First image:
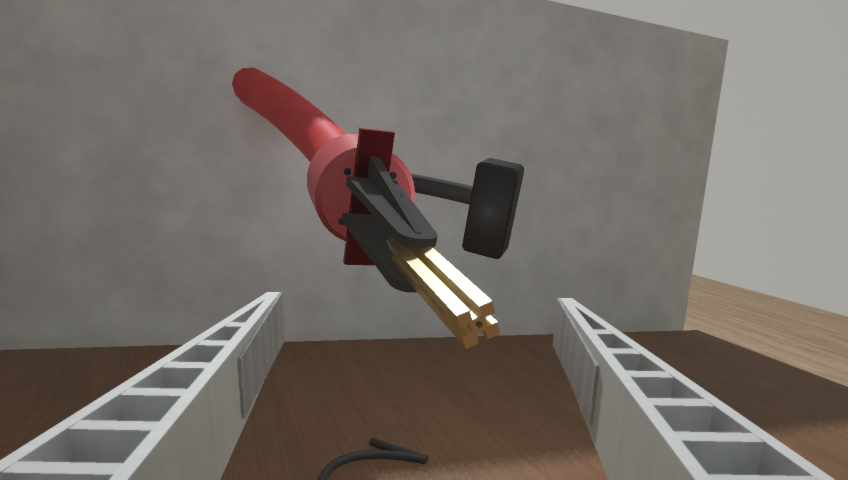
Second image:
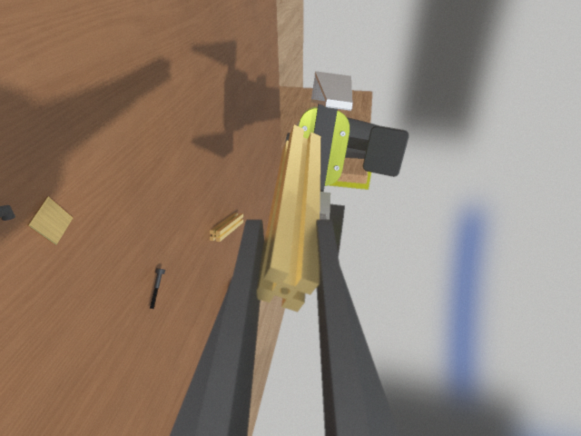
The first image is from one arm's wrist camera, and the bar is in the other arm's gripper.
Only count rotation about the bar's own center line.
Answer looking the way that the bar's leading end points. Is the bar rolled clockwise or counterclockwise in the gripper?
Clockwise
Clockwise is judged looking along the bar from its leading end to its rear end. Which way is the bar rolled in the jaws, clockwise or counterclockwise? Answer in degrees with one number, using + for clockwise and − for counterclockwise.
-23.8
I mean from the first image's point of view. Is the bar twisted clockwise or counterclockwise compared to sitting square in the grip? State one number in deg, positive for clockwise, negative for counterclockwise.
-23.8
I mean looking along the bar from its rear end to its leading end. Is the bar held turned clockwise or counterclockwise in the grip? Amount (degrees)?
Clockwise, 23.8°
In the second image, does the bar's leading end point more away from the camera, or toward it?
Away
